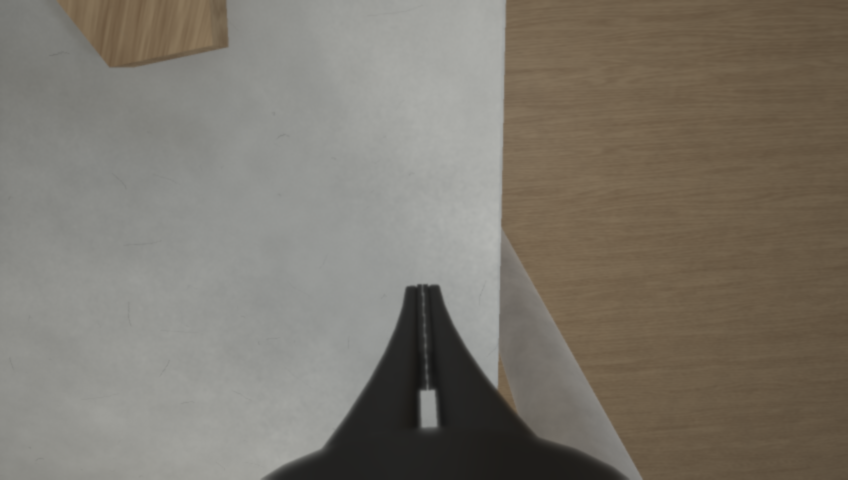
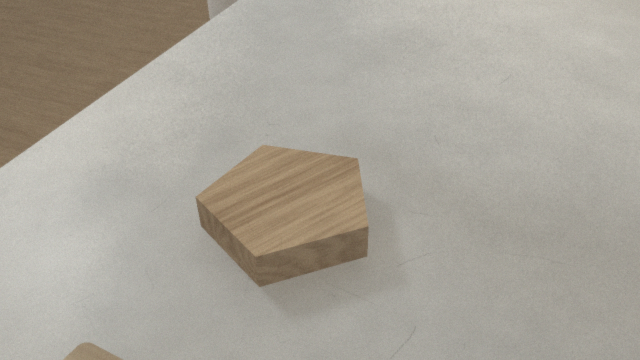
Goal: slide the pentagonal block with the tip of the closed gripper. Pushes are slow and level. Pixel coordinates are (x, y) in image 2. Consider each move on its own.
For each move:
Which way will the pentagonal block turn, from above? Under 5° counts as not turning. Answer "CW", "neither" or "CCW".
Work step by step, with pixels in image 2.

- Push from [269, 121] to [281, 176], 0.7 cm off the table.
Center of mass: [289, 207]
The line of the push goes through the center of mass.
That leaves almost no lever to turn it.
Answer: neither

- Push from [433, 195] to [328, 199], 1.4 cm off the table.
Center of mass: [289, 207]
Looking along the push, its line passes 0.1 cm left of the center of mass.
That leaves almost no lever to turn it.
Answer: neither

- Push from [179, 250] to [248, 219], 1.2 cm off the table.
Center of mass: [289, 207]
Looking along the push, its line passes 0.1 cm left of the center of mass.
That leaves almost no lever to turn it.
Answer: neither

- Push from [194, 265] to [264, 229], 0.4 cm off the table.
Center of mass: [289, 207]
The line of the push goes through the center of mass.
That leaves almost no lever to turn it.
Answer: neither

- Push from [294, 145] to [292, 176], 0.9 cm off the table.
Center of mass: [289, 207]
Looking along the push, its line passes 0.1 cm left of the center of mass.
That leaves almost no lever to turn it.
Answer: neither
